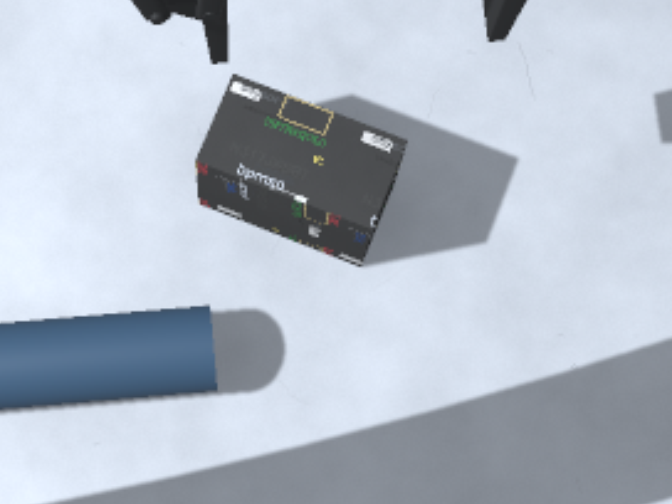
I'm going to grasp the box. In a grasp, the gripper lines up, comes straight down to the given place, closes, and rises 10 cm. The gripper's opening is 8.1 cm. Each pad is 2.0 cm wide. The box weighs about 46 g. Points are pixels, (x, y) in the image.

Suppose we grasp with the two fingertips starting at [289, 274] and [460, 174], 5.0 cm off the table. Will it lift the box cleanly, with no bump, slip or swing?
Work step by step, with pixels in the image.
Way in: clear.
The fingers overlap it by 1.1 cm from their tips.
They meet a corner or a slope.
That's too steep for friction to hold.
Answer: No
